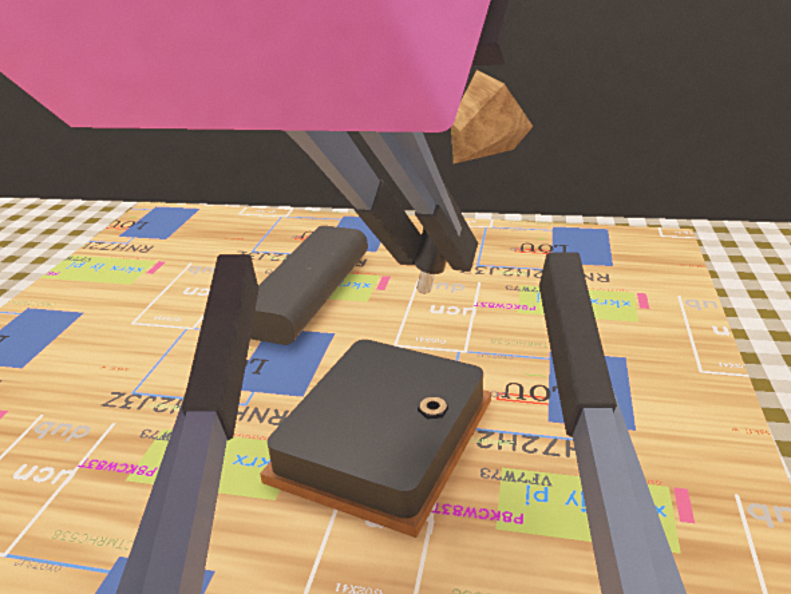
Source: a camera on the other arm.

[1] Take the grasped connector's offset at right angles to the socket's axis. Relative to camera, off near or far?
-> Far
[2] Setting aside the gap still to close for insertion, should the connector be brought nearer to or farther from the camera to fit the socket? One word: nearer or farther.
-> nearer
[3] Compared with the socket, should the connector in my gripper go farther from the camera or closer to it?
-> It should go closer to the camera.
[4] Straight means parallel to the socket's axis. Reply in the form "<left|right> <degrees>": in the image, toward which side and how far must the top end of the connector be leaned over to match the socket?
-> left 14
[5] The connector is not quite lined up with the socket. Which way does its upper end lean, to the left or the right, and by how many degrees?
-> To the right, 14°
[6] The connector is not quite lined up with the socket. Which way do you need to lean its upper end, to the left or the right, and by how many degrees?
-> To the left, 14°
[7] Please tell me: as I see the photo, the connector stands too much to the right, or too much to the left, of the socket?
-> Too much to the left
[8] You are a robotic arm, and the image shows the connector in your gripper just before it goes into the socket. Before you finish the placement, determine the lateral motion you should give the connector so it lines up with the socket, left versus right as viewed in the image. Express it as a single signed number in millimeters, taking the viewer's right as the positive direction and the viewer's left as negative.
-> +3.1 mm
